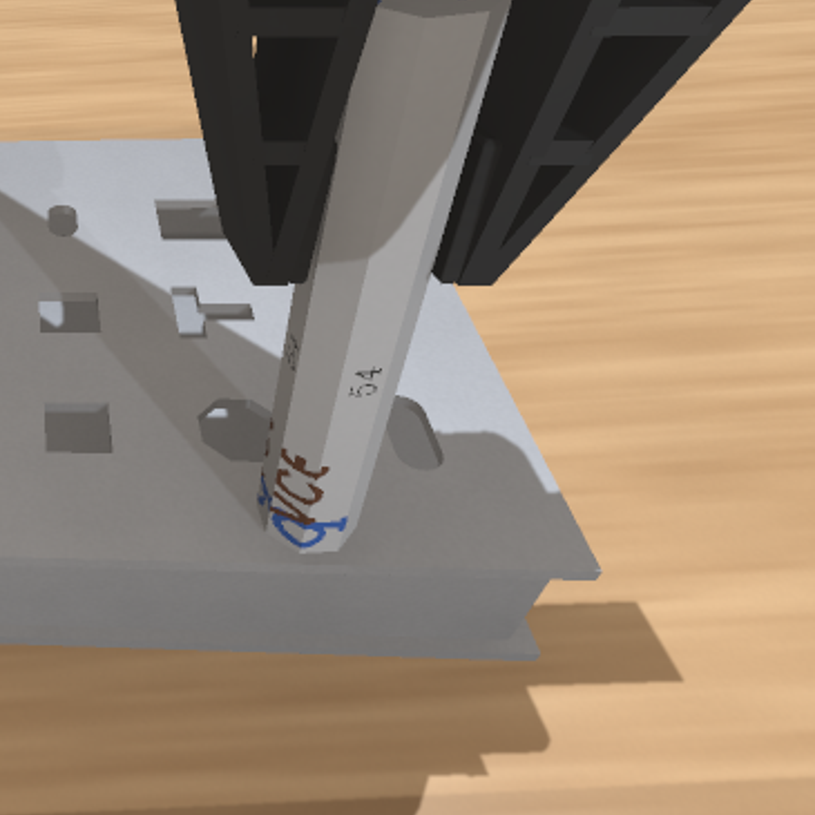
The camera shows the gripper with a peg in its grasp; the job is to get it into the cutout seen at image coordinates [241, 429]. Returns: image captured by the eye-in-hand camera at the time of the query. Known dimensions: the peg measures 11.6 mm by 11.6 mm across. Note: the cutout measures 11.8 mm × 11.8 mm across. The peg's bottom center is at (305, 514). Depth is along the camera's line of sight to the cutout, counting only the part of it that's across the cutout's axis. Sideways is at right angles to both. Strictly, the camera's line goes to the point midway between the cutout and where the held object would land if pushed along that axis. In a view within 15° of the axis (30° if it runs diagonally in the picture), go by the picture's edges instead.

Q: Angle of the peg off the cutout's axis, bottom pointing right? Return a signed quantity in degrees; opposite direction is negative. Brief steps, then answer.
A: Bottom at (305, 514)
50 mm back along its center line: (375, 215)
If it were straight, that would be at (410, 214)
The difference has a component of 34.5 px left
At about 11.09 px/mm, that's 34.5 / 11.09 = 3.1 mm
Its tail end leans asin(3.1 / 50) = 4° that way, so its bottom points right
Answer: 4
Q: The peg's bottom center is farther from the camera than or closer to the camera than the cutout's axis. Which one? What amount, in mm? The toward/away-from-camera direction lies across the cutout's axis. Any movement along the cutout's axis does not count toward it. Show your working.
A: Bottom at (305, 514), cutout at (241, 429)
Gap along the axis ≈ 0.5 mm
Pushed straight in, it lands at (304, 517)
Its miss has a component of 64.1 px closer to the camera
Scale that way ≈ 5.46 px/mm
Offset = 64.1 / 5.46 = 11.7 mm
Answer: closer, 11.7 mm
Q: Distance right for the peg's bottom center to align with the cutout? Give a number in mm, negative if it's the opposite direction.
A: -11.1
